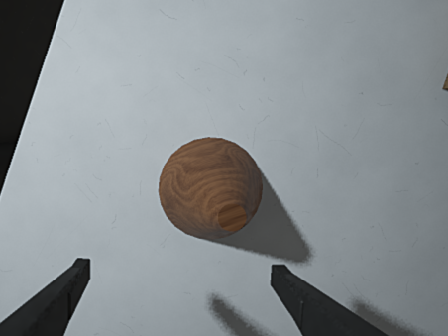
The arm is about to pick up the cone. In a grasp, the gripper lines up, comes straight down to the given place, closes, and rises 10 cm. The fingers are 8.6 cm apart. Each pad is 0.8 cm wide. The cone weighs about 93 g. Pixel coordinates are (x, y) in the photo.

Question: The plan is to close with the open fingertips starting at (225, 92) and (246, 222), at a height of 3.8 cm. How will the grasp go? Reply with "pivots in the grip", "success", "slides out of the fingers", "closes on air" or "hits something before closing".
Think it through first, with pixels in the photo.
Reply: Way in: a finger hits the cone at (241, 228).
Answer: hits something before closing
